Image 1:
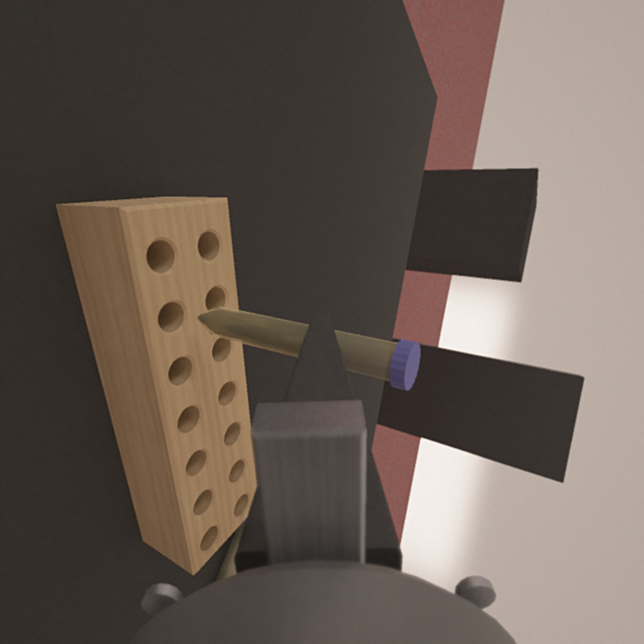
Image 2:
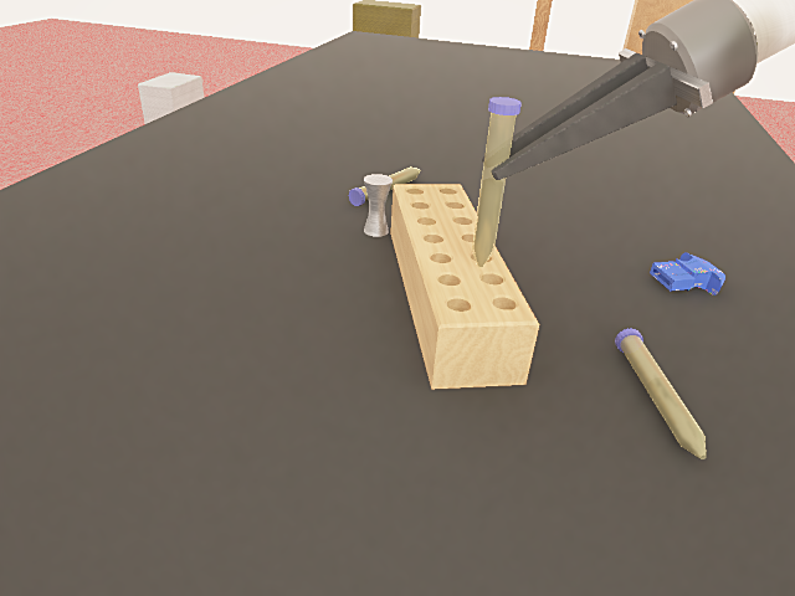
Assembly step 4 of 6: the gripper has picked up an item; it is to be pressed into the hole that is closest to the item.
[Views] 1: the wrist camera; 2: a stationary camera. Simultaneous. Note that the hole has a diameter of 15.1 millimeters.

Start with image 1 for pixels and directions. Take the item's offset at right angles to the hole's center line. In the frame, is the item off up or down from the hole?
up

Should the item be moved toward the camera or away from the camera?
toward the camera

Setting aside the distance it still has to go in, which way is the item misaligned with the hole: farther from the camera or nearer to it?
Farther
